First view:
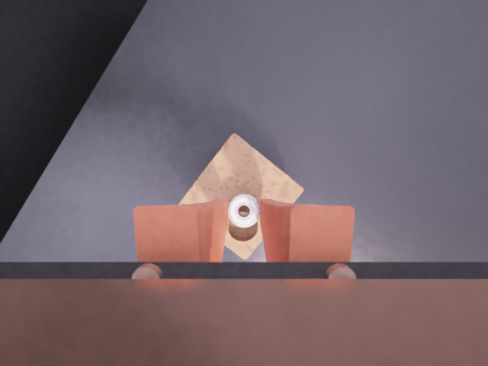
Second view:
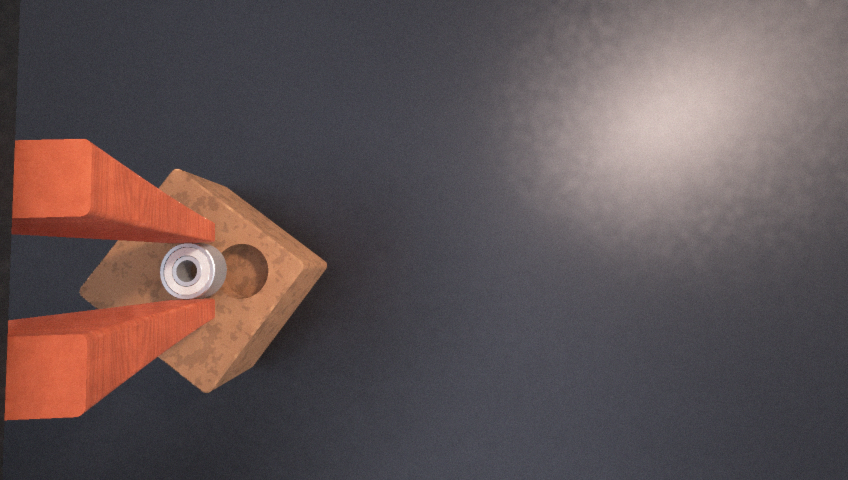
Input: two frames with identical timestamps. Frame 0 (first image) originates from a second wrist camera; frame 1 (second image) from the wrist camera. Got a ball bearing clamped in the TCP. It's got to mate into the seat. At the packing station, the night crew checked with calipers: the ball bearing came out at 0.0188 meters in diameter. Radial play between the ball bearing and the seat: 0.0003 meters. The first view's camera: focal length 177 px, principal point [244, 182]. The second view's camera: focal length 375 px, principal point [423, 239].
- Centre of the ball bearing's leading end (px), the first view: [243, 209]
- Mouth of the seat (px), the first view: [242, 226]
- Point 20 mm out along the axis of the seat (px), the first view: [242, 240]
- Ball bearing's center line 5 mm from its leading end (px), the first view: [243, 210]
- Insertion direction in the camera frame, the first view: [0.00, -0.10, 1.00]
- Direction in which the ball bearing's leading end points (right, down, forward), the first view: [0.00, -0.05, 1.00]
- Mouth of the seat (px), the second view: [241, 271]
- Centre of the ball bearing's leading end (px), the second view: [200, 270]
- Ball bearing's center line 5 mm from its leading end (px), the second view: [190, 270]
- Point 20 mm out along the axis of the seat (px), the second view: [207, 272]
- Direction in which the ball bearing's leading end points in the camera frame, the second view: [0.06, 0.06, 1.00]
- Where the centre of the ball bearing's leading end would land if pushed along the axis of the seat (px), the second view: [206, 270]
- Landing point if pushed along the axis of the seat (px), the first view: [243, 207]
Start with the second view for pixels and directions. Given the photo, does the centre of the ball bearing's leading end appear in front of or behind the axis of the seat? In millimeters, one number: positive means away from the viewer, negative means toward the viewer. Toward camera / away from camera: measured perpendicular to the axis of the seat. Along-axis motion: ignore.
12
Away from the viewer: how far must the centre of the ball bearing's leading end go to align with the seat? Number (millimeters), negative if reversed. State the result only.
-12
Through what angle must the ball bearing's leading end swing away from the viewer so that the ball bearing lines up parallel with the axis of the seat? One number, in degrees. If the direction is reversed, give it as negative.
2.9
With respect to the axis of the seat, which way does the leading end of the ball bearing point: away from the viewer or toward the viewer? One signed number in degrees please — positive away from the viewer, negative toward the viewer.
-2.9
